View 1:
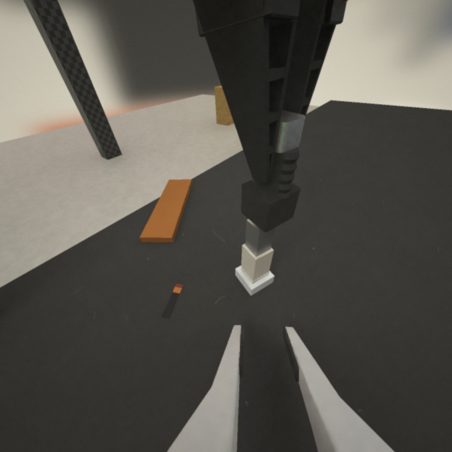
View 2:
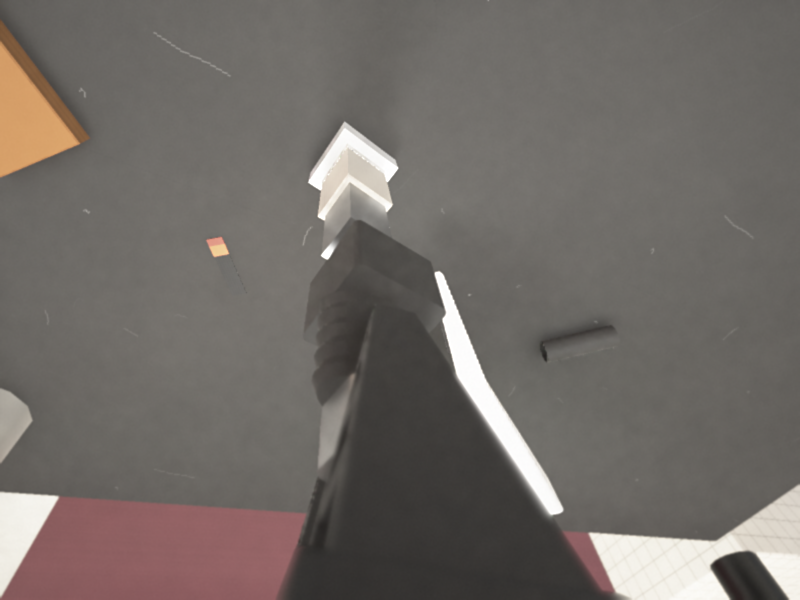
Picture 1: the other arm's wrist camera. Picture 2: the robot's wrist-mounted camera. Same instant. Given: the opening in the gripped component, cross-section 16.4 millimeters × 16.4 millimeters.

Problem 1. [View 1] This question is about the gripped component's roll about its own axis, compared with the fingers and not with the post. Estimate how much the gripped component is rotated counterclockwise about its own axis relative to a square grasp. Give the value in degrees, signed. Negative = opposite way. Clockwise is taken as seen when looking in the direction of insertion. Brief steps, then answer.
Across its leading end, its midline runs from (254, 205) to (280, 224)
Square in the fingers, that would run from (250, 207) to (284, 221)
So it's rolled about 18° clockwise
=> -18
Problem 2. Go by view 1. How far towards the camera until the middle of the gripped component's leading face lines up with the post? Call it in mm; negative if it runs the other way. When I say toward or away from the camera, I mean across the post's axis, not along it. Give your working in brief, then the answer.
View 1: leading end at (266, 214), post at (261, 221)
View 2: leading end at (370, 275), post at (357, 250)
Let g be the gap along the axis, d the offset away from view 1's camera, and s the offset to the right in view 1
s ≈ 3.1 mm
In view 1 it looks 5.7 mm out along the axis: 0.75 g + 0.66 d - 0.01 s = 5.7
In view 2 it looks 7.7 mm out along the axis: 0.48 g - 0.87 d - 0.12 s = 7.7
Solving: g = 10.6 mm, d = -3.4 mm
=> -3.4
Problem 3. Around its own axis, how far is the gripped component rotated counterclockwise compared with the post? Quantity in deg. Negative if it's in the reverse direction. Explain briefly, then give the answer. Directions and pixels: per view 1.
Across its leading end, its midline runs from (254, 205) to (280, 224)
Matched to the post, that would run from (254, 205) to (279, 225)
So it's rolled about 2° counterclockwise
=> 2
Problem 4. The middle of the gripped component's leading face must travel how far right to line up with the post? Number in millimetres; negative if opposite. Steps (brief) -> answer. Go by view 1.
Leading end at (266, 214), post at (261, 221)
Gap along the axis ≈ 10.6 mm
Pushed straight on, it lands at (264, 225)
Its miss has a component of 4.1 px right
Scale that way ≈ 1.32 px/mm
Offset = 4.1 / 1.32 = 3.1 mm
=> -3.1
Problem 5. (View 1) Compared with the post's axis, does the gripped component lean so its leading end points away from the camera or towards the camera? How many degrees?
away, 1 deg
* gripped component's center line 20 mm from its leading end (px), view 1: (269, 190)
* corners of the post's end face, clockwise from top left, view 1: (246, 219), (262, 212), (276, 223), (259, 231)
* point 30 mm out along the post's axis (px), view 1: (265, 188)
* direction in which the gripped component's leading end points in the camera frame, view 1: [0.06, 0.71, 0.71]
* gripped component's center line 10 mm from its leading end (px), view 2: (372, 294)
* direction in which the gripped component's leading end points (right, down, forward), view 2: [-0.08, -0.59, 0.80]
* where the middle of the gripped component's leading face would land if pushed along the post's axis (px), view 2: (368, 257)
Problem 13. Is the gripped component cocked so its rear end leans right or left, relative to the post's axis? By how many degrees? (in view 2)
left, 1 deg
